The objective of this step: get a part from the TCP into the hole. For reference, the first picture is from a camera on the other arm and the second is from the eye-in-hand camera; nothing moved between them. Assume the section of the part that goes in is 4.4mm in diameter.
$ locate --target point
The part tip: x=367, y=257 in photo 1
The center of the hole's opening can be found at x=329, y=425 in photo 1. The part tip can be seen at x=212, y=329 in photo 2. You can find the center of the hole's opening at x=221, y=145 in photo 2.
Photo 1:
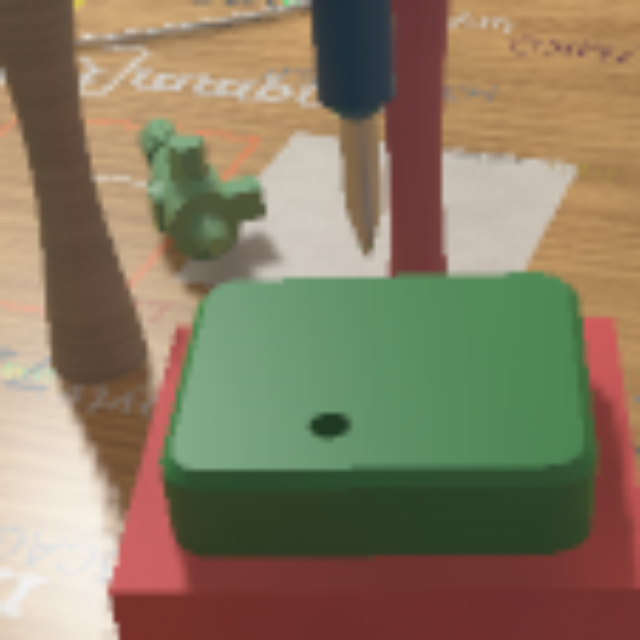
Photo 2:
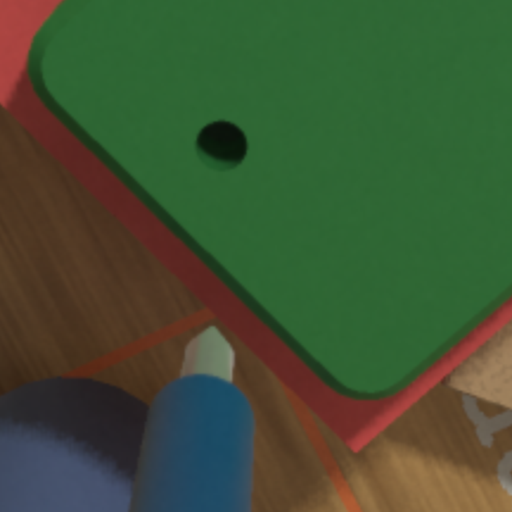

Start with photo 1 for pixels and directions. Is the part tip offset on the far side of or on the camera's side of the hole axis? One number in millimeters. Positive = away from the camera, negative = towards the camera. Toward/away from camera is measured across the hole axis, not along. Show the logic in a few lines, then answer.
Photo 1: tip at x=367, y=257, hole at x=329, y=425
Photo 2: tip at x=212, y=329, hole at x=221, y=145
Let g be the gap along the axis, d the offset away from photo 1's camera, and s the offset to the right in photo 1
s ≈ 6.3 mm
In photo 1 it looks 19.5 mm out along the axis: 0.81 g + 0.59 d - 0.01 s = 19.5
In photo 2 it looks 17.0 mm out along the axis: 0.26 g - 0.8 d + 0.54 s = 17.0
Solving: g = 29.5 mm, d = -7.4 mm
=> -7.4
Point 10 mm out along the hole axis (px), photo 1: x=324, y=364
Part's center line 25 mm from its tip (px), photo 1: x=353, y=51
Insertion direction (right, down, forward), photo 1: [0.06, 0.73, 0.68]
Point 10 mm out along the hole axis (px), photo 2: x=218, y=170
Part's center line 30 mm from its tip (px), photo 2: x=193, y=482
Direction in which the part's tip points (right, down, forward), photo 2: [0.01, -0.25, 0.97]
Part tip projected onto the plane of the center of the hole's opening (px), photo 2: x=221, y=229
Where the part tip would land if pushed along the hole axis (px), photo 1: x=378, y=454
